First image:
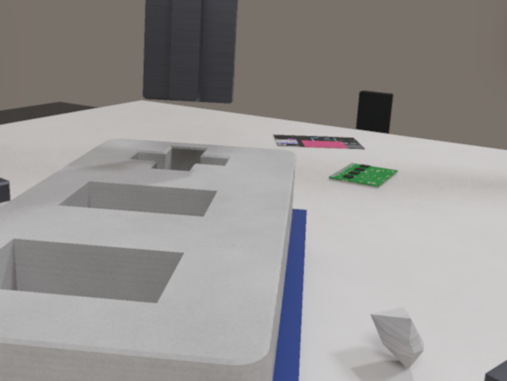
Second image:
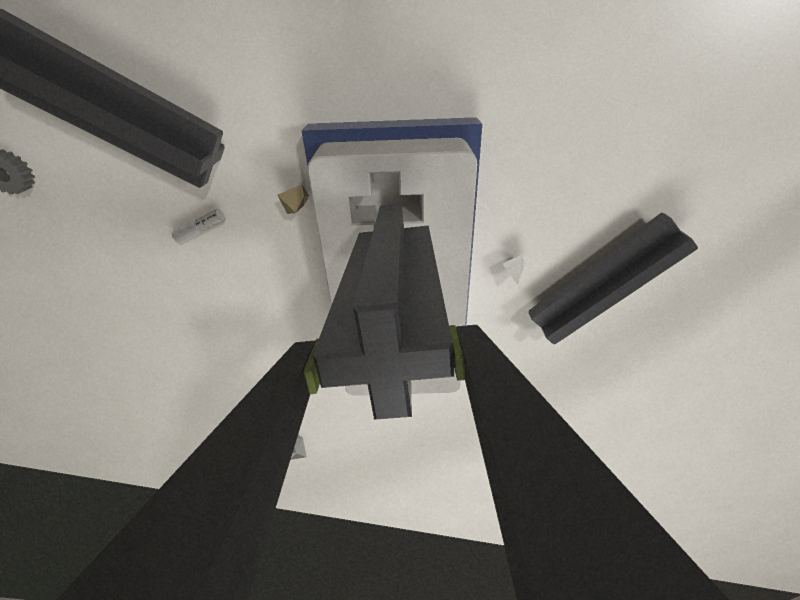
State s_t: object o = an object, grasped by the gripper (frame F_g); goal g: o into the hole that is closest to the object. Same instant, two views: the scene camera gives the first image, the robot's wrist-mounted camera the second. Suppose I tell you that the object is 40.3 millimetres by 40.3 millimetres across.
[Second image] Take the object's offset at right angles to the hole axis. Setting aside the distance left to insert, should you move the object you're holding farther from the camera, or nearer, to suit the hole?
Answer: Nearer
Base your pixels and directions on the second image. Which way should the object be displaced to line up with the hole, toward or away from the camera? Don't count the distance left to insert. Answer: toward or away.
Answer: toward
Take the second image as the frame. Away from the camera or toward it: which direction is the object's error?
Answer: Away from the camera.
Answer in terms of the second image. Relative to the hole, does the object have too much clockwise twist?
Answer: No.
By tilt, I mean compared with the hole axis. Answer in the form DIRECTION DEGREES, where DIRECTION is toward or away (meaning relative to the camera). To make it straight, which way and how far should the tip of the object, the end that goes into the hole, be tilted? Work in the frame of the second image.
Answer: toward 9
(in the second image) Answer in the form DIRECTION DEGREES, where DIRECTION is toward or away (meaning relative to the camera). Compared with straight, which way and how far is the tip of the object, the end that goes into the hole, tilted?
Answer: away 9
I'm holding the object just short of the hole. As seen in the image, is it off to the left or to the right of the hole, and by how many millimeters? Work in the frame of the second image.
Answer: To the right, 6.0 mm
